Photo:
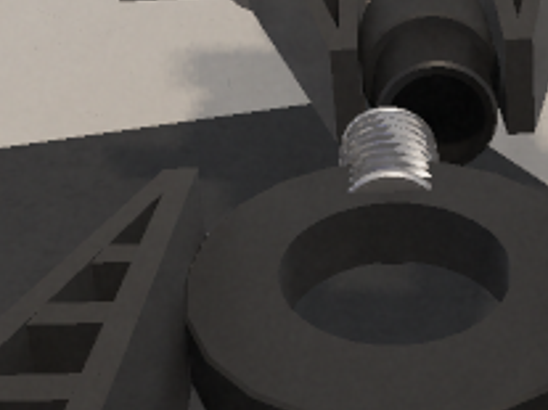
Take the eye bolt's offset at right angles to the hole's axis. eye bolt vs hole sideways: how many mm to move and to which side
5 mm, right
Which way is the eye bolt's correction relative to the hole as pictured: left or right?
Right
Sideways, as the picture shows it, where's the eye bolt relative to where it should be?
Too far left
